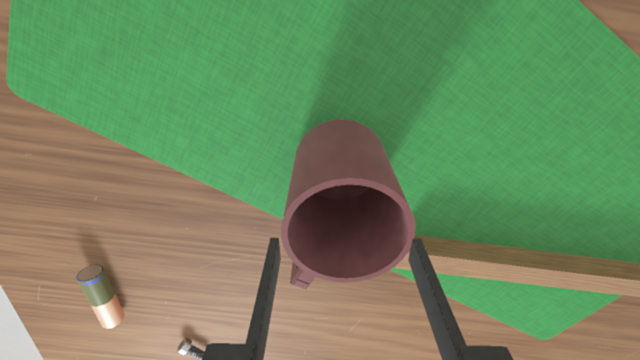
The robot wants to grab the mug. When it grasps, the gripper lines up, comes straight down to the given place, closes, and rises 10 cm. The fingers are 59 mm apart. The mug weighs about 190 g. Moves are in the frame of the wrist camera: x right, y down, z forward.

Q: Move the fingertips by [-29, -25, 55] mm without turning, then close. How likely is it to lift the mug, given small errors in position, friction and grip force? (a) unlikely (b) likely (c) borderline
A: b

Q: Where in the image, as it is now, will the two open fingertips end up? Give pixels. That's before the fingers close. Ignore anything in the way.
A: [246, 189] and [337, 189]

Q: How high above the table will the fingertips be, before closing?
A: 44 mm

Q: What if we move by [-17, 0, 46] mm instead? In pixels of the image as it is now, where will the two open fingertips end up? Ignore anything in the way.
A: [262, 230] and [358, 231]

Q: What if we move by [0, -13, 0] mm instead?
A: [280, 219] and [409, 220]
